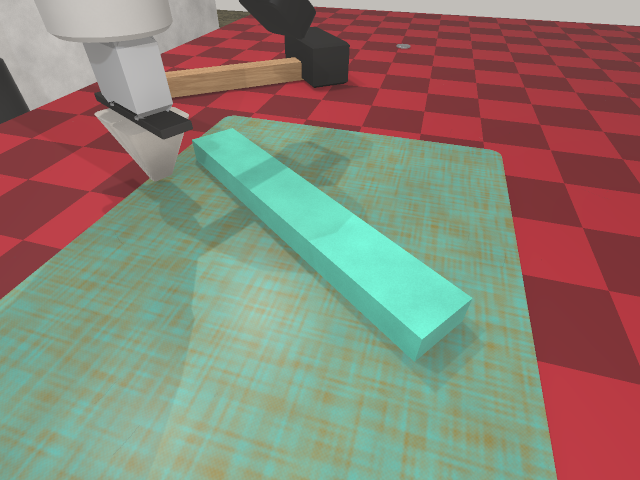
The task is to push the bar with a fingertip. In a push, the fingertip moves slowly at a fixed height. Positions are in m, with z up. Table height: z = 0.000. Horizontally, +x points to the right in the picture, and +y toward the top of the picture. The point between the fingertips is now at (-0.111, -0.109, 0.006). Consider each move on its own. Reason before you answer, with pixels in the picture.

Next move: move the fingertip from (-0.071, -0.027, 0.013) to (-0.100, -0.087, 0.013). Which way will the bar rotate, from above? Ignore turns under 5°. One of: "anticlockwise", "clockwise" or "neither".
Center of mass: (295, 209)
Path: (232, 123) to (182, 155)
Looking along the push, its line passes 0.113 m right of the center of mass.
Pushing on the right turns it counterclockwise.
Answer: anticlockwise

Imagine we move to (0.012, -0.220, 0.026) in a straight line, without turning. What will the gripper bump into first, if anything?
Path of the gripper's tip: (162, 177) to (323, 261)
Height above the table: 0.006 m to 0.026 m
Nothing is in the way.
Answer: Nothing

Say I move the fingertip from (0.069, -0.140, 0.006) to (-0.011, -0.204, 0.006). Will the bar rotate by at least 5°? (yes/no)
Center of mass: (295, 209)
Path: (403, 202) to (283, 266)
Looking along the push, its line passes 0.036 m left of the center of mass.
Pushing on the left turns it clockwise.
Answer: yes

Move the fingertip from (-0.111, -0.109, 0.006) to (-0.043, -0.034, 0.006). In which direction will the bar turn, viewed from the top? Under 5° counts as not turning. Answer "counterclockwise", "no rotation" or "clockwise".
Center of mass: (295, 209)
Path: (162, 177) to (262, 135)
Looking along the push, its line passes 0.108 m left of the center of mass.
Pushing on the left turns it clockwise.
Answer: clockwise

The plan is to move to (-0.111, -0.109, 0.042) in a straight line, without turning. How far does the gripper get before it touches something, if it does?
Path of the gripper's tip: (162, 177) to (147, 133)
Height above the table: 0.006 m to 0.042 m
Nothing is in the way.
Answer: All the way

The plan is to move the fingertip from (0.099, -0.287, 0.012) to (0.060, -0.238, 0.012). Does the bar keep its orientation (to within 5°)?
Center of mass: (295, 209)
Path: (547, 408) to (421, 307)
The line of the push goes through the center of mass.
That leaves almost no lever to turn it.
Answer: Yes
